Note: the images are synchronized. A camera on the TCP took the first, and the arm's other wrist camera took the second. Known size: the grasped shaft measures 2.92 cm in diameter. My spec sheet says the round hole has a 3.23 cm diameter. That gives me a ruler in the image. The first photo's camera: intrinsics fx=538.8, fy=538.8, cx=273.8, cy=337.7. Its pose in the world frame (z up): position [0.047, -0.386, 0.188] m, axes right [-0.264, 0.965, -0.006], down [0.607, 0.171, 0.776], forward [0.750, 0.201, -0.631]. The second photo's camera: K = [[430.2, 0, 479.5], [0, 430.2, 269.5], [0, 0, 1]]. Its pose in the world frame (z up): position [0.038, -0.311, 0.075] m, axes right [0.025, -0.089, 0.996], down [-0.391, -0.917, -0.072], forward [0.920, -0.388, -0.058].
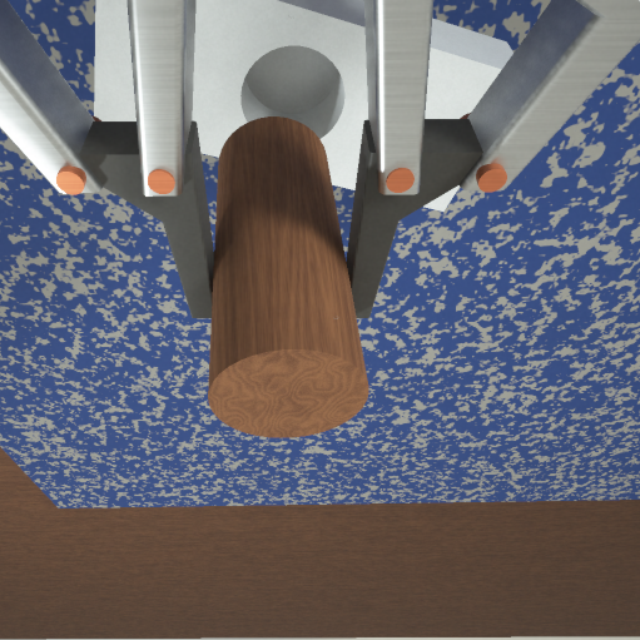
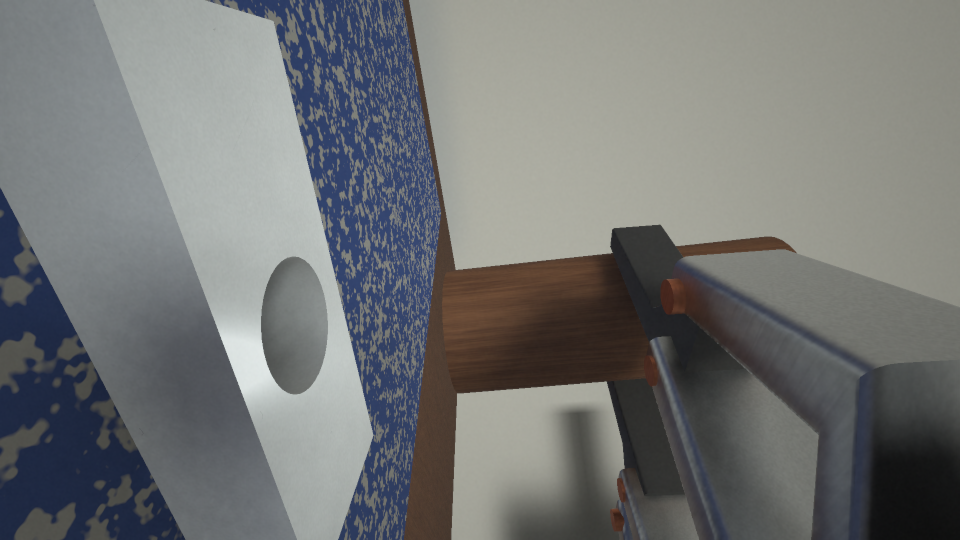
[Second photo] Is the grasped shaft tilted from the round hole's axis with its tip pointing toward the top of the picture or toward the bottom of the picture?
down
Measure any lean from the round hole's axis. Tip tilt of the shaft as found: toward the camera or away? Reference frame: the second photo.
As found, the tip is tilted 2° away from the camera.
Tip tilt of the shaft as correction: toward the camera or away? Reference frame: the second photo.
As correction, the tip should be tilted 2° toward the camera.
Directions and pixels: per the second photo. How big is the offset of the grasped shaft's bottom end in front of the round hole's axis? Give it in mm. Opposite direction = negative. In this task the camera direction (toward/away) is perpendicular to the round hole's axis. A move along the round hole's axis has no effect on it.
-4
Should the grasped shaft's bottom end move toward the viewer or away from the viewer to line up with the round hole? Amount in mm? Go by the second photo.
toward, 4 mm
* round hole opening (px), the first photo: (292, 100)
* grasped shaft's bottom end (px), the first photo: (273, 168)
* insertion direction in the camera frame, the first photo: [0.01, -0.78, 0.63]
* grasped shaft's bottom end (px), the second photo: (454, 330)
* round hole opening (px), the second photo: (299, 324)
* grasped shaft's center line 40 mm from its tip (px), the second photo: (623, 314)
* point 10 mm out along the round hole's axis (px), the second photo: (340, 321)
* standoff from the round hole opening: 36 mm
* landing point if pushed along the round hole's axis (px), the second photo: (308, 340)
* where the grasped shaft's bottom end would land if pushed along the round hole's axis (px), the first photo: (273, 100)
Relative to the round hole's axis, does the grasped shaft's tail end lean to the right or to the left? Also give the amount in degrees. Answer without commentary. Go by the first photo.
right, 3°
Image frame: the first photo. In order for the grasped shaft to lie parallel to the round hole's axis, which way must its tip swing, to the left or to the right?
right
